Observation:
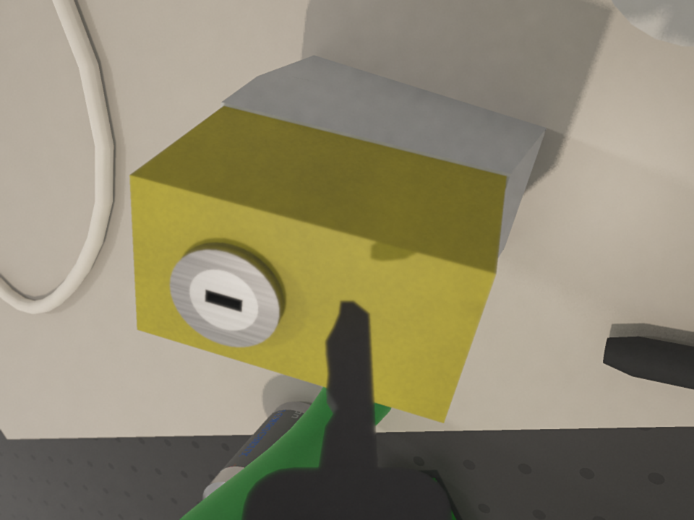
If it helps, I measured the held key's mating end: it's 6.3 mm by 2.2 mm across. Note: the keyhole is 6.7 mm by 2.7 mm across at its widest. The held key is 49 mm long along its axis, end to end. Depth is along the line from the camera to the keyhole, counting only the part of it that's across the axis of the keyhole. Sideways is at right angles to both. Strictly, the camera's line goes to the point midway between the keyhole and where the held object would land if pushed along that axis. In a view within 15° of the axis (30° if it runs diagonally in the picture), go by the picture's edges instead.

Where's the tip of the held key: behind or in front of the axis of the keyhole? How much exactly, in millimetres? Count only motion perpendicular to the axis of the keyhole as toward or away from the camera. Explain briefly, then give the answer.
Tip at [346, 307], keyhole at [223, 300]
Gap along the axis ≈ 7.0 mm
Pushed straight in, it lands at [358, 280]
Its miss has a component of 85.8 px toward the viewer
Scale that way ≈ 4.85 px/mm
Offset = 85.8 / 4.85 = 17.7 mm
Final answer: 17.7 mm in front
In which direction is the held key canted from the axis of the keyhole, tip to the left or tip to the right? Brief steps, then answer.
Tip at [346, 307]
30 mm back along its center line: [346, 483]
If it were straight, that would be at [273, 473]
The difference has a component of 66.5 px to the right
At about 9.66 px/mm, that's 66.5 / 9.66 = 6.9 mm
Its rear end leans asin(6.9 / 30) = 13° that way, so its tip points to the left
Final answer: left
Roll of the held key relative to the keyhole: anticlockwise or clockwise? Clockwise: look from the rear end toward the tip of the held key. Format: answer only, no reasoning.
anticlockwise
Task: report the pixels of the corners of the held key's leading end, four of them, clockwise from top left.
[340, 300], [353, 300], [353, 313], [340, 313]
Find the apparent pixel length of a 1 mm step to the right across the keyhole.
6.0
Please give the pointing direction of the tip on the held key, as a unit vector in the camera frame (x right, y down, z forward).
[0.00, -0.54, 0.84]
